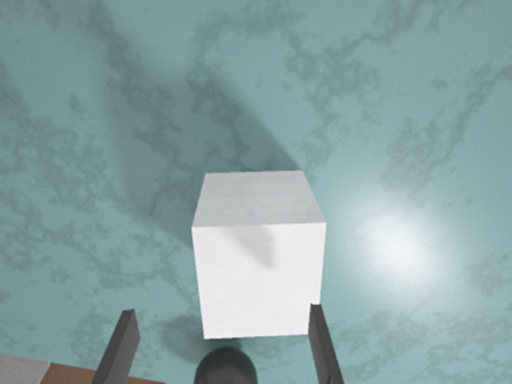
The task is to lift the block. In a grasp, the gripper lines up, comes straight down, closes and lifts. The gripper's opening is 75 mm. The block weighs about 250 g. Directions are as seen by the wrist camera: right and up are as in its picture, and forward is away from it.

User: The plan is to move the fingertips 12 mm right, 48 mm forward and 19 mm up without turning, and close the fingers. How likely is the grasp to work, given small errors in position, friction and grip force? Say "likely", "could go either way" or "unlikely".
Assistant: likely
